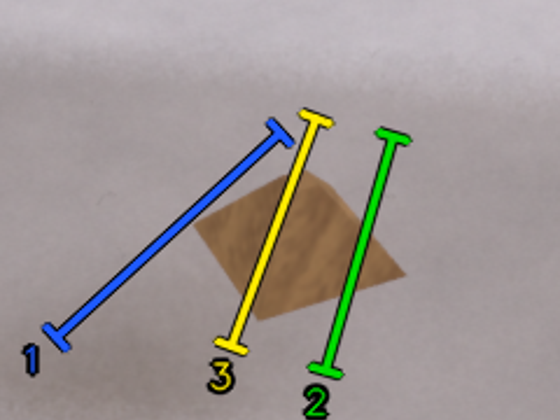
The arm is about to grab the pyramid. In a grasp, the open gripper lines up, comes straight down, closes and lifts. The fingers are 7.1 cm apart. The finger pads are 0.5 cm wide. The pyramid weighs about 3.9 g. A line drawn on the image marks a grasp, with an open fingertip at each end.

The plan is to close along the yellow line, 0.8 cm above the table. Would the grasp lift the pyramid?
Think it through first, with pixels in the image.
Open fingertips: (231, 346) and (316, 118)
Way in: clear.
The fingers overlap it by 0.9 cm from their tips.
They meet a corner or a slope.
That's too steep for friction to hold.
Answer: No
